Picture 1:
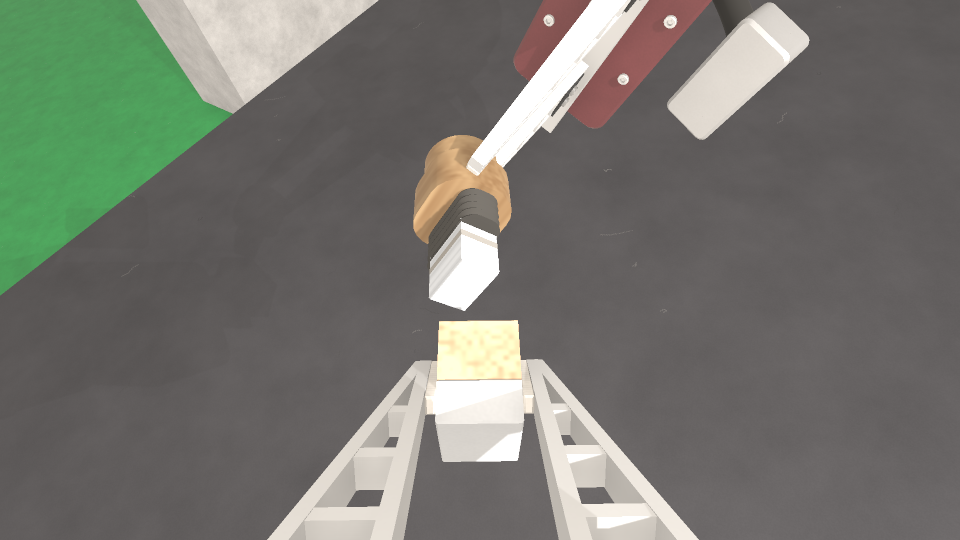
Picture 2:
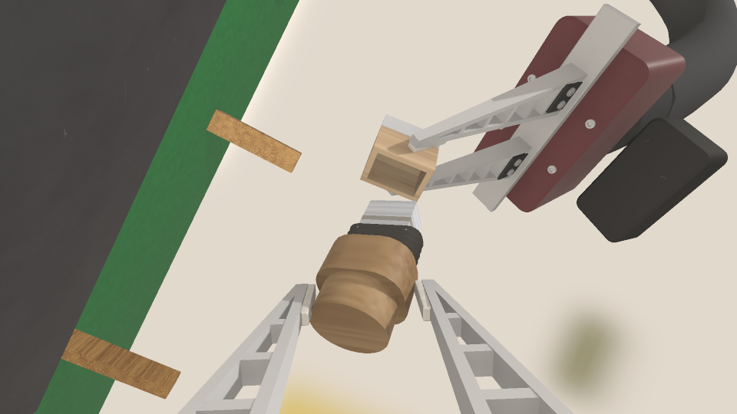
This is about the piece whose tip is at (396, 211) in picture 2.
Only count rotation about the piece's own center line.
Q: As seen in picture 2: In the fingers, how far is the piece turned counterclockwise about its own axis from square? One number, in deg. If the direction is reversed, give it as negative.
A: +13
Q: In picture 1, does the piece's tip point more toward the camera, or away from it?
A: toward
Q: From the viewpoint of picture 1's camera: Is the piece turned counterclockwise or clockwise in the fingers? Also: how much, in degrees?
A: clockwise, 13°
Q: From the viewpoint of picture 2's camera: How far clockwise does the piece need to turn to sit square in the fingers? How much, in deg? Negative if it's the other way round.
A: +13
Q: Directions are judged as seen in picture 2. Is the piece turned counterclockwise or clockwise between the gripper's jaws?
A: counterclockwise
